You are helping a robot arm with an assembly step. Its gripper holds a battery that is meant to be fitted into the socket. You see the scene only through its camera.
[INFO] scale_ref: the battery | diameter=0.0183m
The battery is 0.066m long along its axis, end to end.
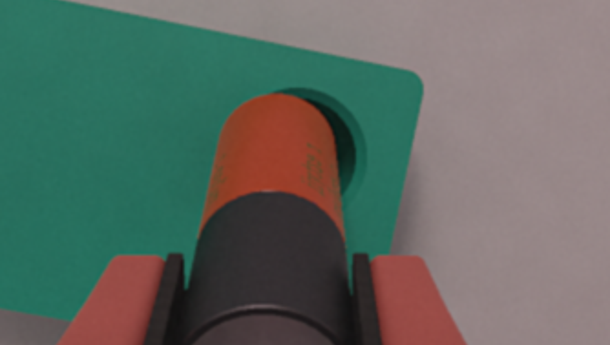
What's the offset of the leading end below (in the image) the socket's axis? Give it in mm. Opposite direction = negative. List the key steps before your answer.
Leading end at [276, 149], socket at [297, 158]
Gap along the axis ≈ 4.8 mm
Pushed straight in, it lands at [275, 148]
Its miss has a component of 10.6 px up in the image
Scale that way ≈ 6.19 px/mm
Offset = 10.6 / 6.19 = 1.7 mm
Final answer: -1.7
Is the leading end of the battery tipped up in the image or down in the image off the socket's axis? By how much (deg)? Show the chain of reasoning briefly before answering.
Leading end at [276, 149]
50 mm back along its center line: [268, 310]
If it were straight, that would be at [290, 176]
The difference has a component of 137.3 px down in the image
At about 9.27 px/mm, that's 137.3 / 9.27 = 14.8 mm
Its rear end leans asin(14.8 / 50) = 17° that way, so its leading end points up in the image
Final answer: up, 17°
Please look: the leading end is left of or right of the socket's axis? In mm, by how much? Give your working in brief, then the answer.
Leading end at [276, 149], socket at [297, 158]
Gap along the axis ≈ 4.8 mm
Pushed straight in, it lands at [275, 148]
Its miss has a component of 21.9 px left
Scale that way ≈ 6.17 px/mm
Offset = 21.9 / 6.17 = 3.5 mm
Final answer: left, 3.5 mm
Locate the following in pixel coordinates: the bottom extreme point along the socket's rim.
[297, 218]
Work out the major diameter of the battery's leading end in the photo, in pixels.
116 px
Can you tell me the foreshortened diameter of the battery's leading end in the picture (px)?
109 px
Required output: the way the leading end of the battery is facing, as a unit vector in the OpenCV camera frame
[0.00, -0.45, 0.89]
